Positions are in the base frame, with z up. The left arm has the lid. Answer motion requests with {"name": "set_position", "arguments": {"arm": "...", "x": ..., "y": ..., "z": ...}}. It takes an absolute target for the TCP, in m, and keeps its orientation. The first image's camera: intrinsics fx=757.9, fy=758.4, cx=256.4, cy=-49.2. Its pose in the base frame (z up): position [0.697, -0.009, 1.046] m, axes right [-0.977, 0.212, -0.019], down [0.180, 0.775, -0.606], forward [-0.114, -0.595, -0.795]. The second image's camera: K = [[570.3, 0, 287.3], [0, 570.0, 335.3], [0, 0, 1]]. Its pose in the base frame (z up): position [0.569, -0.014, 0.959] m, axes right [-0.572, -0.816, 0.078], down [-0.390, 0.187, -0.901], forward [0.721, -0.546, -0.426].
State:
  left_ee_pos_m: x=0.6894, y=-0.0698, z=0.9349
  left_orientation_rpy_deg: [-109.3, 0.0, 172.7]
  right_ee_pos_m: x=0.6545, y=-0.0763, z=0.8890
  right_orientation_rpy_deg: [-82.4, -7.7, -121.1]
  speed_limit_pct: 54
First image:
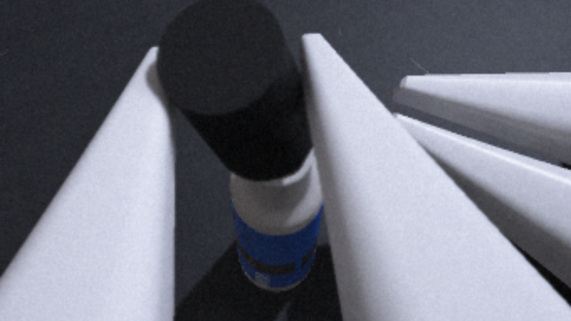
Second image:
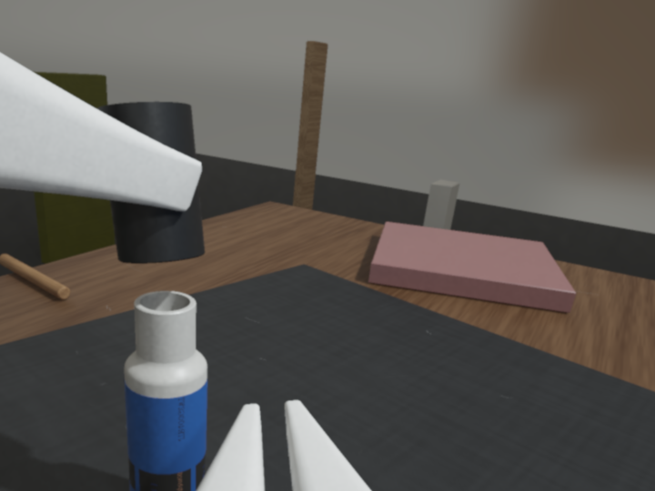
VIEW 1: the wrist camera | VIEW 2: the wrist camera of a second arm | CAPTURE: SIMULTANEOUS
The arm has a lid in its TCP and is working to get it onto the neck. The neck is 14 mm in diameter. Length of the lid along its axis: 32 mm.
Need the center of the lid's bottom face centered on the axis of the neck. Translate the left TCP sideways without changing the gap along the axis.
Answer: {"name": "set_position", "arguments": {"arm": "left", "x": 0.6872, "y": -0.0694, "z": 0.9349}}
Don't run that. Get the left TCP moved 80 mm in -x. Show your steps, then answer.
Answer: Now at x=0.6894, y=-0.0698, z=0.9349
Move by x=-0.0800, y=0.0000, z=0.0000
x: 0.6894 - 0.0800 = 0.6094
y: -0.0698 + 0.0000 = -0.0698
z: 0.9349 + 0.0000 = 0.9349
=> {"name": "set_position", "arguments": {"arm": "left", "x": 0.6094, "y": -0.0698, "z": 0.9349}}
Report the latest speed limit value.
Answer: 54%
